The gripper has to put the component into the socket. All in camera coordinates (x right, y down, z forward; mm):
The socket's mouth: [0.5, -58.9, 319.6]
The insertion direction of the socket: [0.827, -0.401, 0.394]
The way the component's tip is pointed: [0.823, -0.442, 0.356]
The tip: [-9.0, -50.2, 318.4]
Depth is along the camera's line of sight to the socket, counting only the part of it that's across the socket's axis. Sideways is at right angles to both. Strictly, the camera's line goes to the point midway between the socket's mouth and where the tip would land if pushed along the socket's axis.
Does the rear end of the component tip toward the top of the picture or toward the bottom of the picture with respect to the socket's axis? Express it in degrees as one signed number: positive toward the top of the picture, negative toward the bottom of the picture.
-2.6

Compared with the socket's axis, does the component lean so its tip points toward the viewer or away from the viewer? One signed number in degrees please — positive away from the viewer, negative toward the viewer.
-1.9

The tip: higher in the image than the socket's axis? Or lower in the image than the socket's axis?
Lower

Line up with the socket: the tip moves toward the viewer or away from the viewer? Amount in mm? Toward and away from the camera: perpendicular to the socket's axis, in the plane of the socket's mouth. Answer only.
3 mm toward
